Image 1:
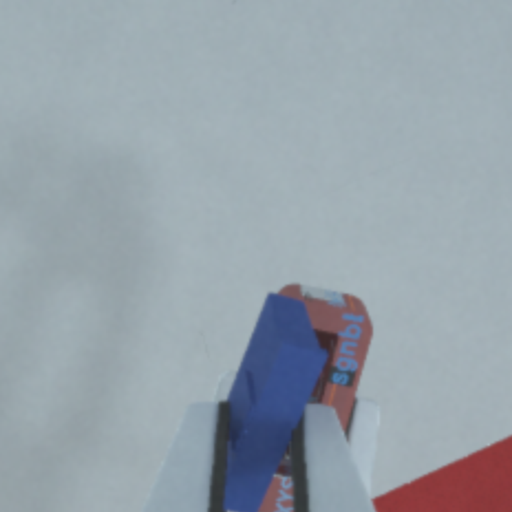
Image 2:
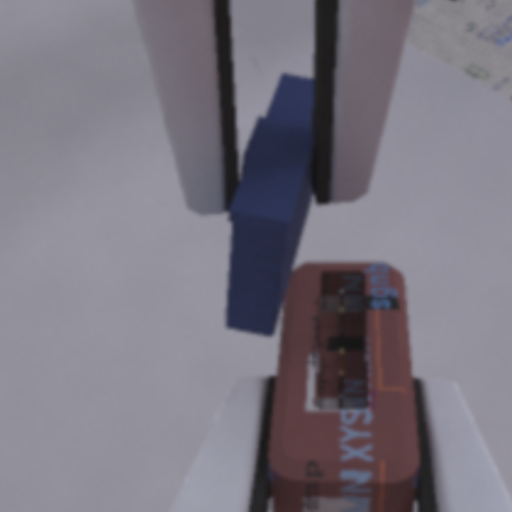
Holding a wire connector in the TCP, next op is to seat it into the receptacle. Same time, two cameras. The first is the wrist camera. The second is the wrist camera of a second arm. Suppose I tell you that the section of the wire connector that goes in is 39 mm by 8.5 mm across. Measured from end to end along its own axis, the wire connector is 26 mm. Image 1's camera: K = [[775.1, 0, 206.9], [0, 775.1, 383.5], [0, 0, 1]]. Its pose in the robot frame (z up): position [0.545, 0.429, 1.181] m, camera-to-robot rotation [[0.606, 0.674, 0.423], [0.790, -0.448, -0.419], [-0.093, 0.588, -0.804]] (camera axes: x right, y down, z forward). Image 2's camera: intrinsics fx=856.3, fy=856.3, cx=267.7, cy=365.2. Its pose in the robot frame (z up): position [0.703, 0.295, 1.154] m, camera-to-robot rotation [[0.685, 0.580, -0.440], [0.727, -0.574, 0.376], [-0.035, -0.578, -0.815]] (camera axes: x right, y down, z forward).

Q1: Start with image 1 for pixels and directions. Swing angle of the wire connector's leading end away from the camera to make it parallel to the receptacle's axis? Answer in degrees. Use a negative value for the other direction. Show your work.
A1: If it were straight, the wire connector would be seen about 21° from end-on
It's seen about 30° from end-on
Its tail end leans 30 - 21 = 9° away from the camera, so its leading end points toward the camera
Answer: +9

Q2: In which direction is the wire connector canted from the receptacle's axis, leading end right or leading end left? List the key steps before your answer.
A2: Leading end at [256, 372]
20 mm back along its center line: [265, 420]
If it were straight, that would be at [254, 408]
The difference has a component of 10.4 px right
At about 4.95 px/mm, that's 10.4 / 4.95 = 2.1 mm
Its tail end leans asin(2.1 / 20) = 6° that way, so its leading end points left
Answer: left

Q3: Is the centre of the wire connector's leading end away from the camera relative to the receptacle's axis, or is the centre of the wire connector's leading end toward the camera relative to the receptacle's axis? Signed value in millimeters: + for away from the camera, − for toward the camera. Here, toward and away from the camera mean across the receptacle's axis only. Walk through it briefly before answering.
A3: Image 1: leading end at [256, 372], receptacle at [301, 406]
Image 2: leading end at [271, 259], receptacle at [341, 333]
Let g be the gap along the axis, d the offset away from image 1's camera, and s the offset to the right in image 1
s ≈ -10.3 mm
In image 1 it looks -8.5 mm out along the axis: 0.41 g + 0.91 d + 0.06 s = -8.5
In image 2 it looks 13.3 mm out along the axis: 0.78 g - 0.61 d + 0.15 s = 13.3
Solving: g = 9.1 mm, d = -12.7 mm
Answer: -12.7

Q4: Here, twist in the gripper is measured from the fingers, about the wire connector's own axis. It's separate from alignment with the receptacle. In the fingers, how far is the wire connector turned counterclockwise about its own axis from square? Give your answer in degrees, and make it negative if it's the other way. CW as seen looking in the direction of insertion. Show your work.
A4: Across its leading end, its midline runs from [238, 367] to [274, 376]
Square in the fingers, that would run from [237, 372] to [275, 371]
So it's rolled about 19° clockwise
Answer: -19

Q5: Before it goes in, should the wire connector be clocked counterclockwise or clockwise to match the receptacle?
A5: counterclockwise

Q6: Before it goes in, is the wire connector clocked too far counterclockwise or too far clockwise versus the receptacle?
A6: clockwise
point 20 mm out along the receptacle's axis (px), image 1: [304, 443]
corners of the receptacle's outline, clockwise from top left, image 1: [302, 326], [340, 334], [300, 480], [265, 472]
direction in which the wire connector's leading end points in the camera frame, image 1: [-0.04, -0.51, 0.86]
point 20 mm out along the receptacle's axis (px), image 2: [343, 238]
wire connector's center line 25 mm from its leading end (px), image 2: [285, 142]
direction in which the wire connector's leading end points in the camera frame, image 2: [-0.08, 0.66, 0.75]
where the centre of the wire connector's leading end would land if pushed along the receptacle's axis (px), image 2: [273, 300]
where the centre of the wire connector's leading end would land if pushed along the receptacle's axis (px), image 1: [257, 357]

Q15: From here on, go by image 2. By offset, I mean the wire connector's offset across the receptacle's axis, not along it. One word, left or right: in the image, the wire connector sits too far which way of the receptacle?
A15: left

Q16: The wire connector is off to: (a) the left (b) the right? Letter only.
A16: a
